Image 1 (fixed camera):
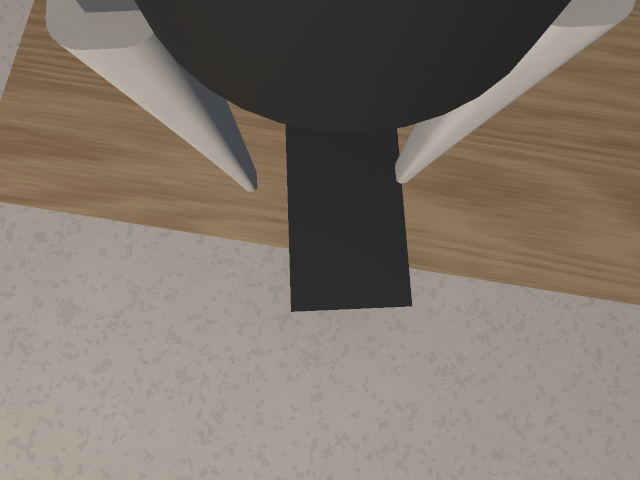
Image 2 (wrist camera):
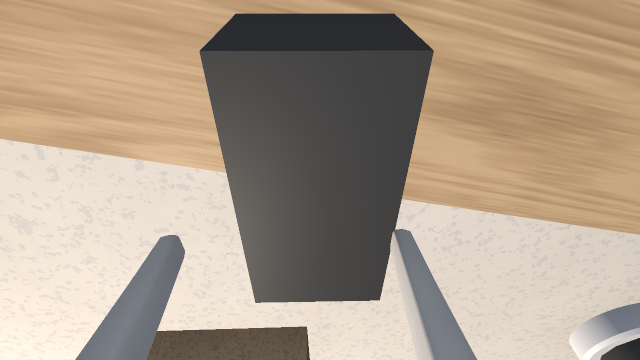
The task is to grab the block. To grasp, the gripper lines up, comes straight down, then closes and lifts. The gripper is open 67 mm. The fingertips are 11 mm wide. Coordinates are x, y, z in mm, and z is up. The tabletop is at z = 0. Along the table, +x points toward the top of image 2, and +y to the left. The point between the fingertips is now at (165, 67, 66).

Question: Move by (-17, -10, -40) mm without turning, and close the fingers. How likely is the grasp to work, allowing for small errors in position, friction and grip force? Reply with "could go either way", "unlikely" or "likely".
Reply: likely

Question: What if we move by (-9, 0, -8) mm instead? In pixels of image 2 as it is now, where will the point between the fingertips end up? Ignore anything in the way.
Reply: (290, 240)

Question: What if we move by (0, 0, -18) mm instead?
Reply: (290, 202)
